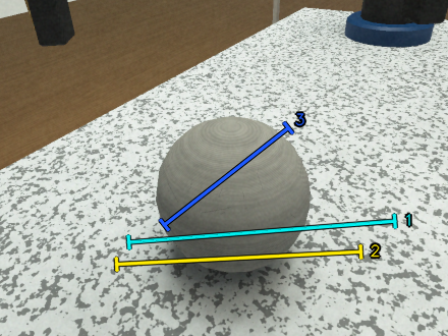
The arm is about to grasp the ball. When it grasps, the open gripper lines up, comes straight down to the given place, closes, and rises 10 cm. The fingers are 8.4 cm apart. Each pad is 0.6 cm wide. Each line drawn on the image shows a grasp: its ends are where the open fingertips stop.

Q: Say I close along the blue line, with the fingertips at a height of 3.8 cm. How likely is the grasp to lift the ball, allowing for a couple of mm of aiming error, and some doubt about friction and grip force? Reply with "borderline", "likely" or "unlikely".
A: likely
